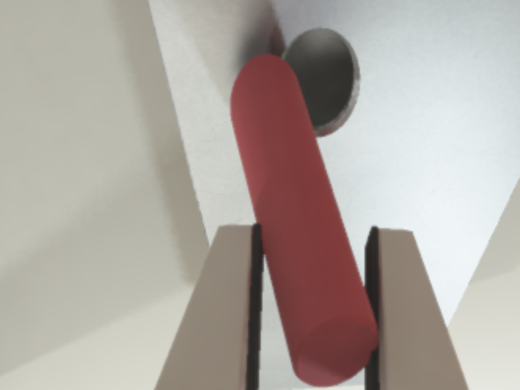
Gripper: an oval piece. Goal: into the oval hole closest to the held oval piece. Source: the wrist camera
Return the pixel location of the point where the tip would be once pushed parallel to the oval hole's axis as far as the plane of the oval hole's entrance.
(264, 95)
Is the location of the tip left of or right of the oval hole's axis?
Left
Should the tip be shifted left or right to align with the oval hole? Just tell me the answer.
Right
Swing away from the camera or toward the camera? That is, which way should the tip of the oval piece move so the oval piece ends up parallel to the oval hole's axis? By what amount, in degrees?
Toward, 1.0 degrees
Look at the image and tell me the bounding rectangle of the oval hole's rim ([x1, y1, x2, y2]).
[280, 33, 354, 134]
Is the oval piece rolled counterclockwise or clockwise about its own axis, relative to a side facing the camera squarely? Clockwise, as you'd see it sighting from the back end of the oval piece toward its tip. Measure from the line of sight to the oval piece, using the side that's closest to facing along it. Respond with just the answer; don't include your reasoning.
Clockwise
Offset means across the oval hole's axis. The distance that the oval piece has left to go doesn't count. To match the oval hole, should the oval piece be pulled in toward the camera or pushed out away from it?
Pulled in
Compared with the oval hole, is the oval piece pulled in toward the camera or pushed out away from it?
Pushed out
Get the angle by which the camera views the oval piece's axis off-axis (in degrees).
47.3 degrees
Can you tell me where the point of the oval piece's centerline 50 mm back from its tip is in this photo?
(334, 351)
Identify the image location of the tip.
(265, 106)
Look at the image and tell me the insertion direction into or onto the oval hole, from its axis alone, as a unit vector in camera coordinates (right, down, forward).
[-0.07, -0.88, 0.46]
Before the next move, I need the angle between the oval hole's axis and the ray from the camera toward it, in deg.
46.9 degrees
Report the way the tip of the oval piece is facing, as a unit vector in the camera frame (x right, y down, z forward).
[-0.25, -0.85, 0.47]
